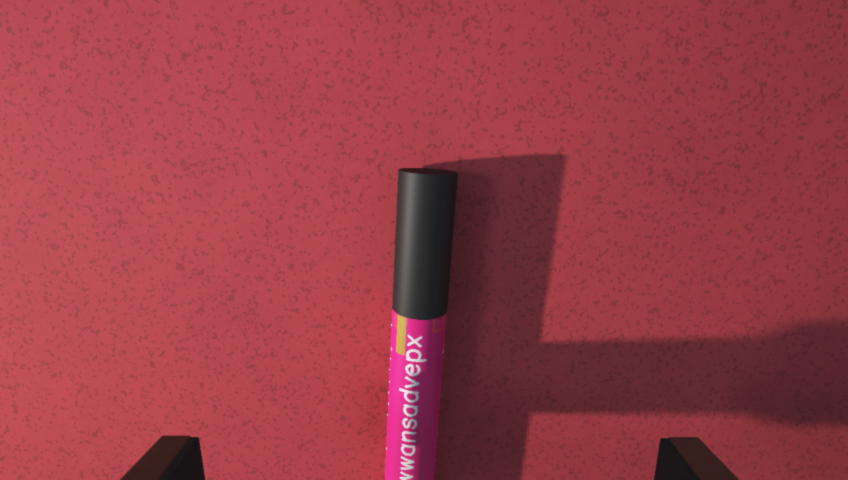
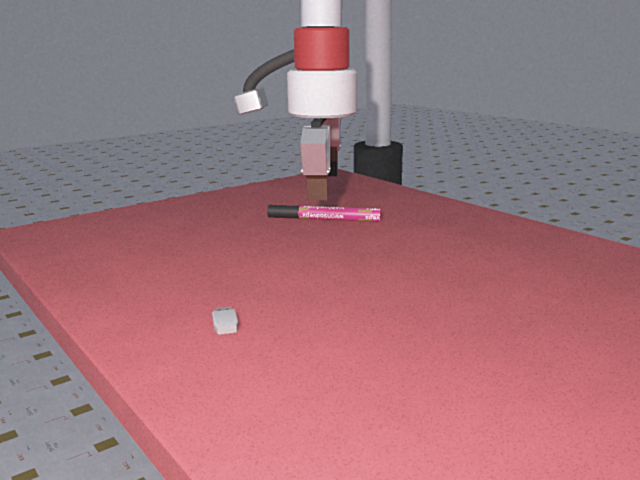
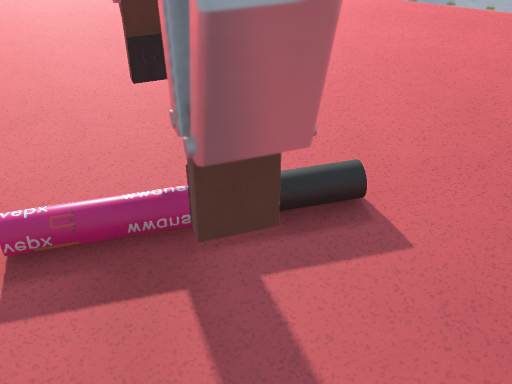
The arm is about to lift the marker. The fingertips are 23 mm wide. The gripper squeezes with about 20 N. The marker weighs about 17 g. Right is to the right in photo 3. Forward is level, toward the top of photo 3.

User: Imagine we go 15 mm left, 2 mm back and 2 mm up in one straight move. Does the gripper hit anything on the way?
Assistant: No.
